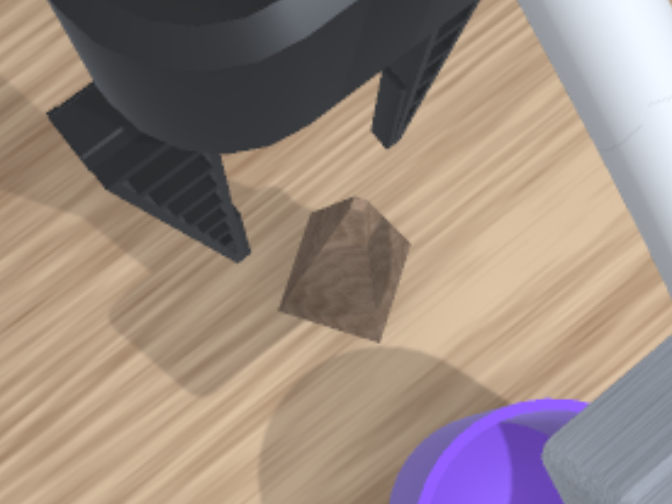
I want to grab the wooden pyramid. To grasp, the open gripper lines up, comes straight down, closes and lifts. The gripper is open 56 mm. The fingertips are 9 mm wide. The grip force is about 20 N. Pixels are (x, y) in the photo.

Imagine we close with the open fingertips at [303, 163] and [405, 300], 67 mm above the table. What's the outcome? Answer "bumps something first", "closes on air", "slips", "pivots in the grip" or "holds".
holds
